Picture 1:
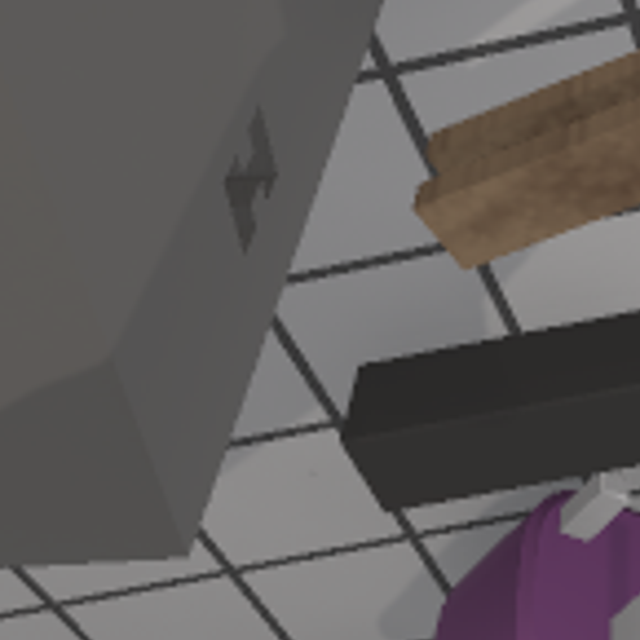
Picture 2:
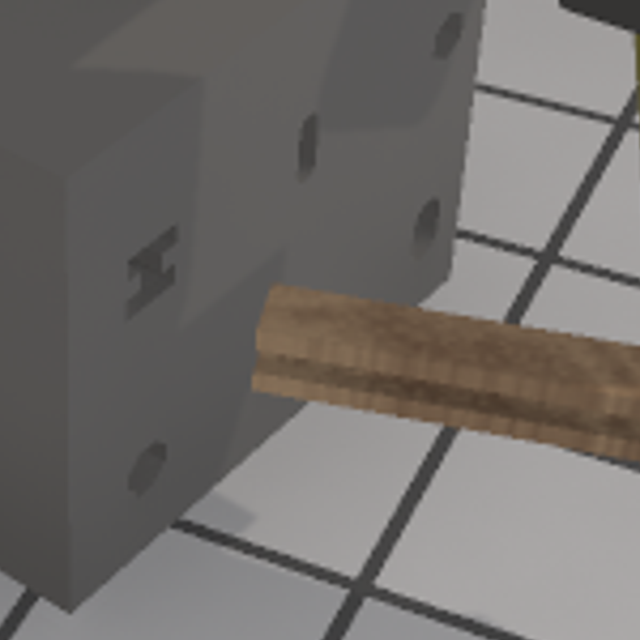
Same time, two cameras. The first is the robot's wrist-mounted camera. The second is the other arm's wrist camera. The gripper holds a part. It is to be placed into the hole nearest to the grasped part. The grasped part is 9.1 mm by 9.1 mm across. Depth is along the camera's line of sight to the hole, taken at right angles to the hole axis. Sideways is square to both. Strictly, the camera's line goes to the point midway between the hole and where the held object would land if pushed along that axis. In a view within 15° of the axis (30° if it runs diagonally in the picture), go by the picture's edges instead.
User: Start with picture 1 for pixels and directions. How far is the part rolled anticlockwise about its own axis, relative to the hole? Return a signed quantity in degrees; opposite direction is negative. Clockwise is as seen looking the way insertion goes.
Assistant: -1
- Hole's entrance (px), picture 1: (252, 178)
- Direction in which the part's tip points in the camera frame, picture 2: [-0.94, -0.18, 0.29]
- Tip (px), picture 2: (262, 336)
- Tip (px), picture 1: (447, 200)
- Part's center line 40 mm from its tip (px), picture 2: (614, 399)
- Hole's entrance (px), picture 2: (151, 272)

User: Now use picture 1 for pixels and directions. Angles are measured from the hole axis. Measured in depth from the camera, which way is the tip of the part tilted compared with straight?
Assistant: Away from the camera
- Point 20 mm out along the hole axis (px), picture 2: (285, 340)

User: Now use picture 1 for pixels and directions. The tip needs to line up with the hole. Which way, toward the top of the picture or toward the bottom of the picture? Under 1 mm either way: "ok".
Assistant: Up

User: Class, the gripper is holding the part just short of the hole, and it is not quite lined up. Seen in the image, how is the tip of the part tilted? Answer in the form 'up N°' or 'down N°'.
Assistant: down 17°

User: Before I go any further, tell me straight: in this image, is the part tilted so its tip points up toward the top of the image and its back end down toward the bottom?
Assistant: No
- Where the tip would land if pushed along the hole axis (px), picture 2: (139, 273)
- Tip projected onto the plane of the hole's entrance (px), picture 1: (252, 208)
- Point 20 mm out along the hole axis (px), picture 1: (464, 170)

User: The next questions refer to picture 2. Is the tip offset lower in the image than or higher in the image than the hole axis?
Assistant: Lower

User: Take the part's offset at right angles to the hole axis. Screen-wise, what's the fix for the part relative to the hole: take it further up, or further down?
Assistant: Take it further up on the screen.

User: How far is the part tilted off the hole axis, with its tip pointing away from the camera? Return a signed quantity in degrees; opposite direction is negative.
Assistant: -18
